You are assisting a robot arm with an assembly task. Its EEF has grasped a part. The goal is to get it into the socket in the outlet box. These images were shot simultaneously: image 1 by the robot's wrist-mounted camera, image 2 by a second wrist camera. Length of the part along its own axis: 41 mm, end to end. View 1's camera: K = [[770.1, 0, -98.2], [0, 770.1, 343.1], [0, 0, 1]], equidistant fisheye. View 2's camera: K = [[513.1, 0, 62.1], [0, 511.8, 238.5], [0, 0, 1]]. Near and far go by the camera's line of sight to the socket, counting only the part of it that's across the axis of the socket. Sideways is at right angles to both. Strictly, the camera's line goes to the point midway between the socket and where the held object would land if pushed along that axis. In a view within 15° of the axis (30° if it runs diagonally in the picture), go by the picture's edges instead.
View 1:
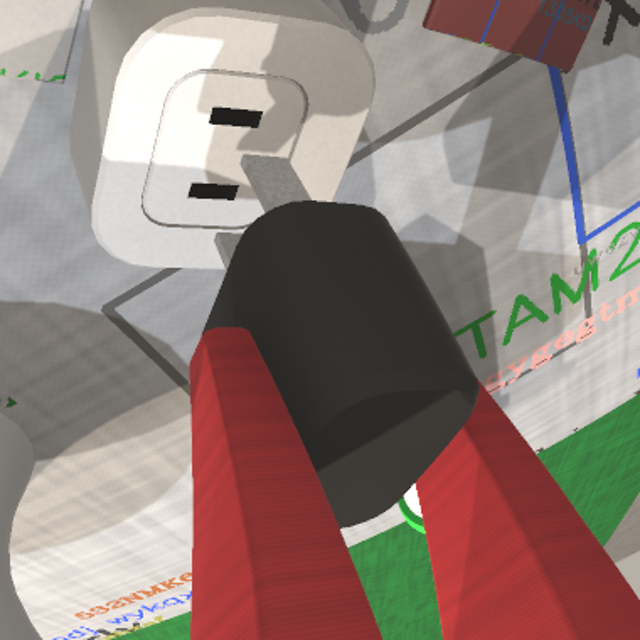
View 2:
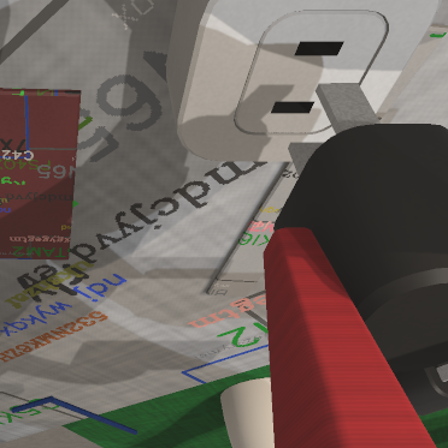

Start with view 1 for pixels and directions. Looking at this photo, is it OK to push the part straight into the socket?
Yes. It's lined up and straight, so slide it straight in.
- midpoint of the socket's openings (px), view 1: x=224, y=155
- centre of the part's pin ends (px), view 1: x=248, y=198
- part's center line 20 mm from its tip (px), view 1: x=301, y=310
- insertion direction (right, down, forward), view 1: [0.00, -0.75, 0.66]
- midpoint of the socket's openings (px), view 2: x=304, y=79
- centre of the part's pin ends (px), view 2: x=319, y=116
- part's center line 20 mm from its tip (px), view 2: x=360, y=204
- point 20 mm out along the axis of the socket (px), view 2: x=340, y=156
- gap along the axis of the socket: 9.9 mm
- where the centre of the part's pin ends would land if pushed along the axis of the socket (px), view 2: x=303, y=80
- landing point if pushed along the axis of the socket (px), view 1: x=225, y=154
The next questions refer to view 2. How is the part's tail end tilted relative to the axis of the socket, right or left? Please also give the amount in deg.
0°
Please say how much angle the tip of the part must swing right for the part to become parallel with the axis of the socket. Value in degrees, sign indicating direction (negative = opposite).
0
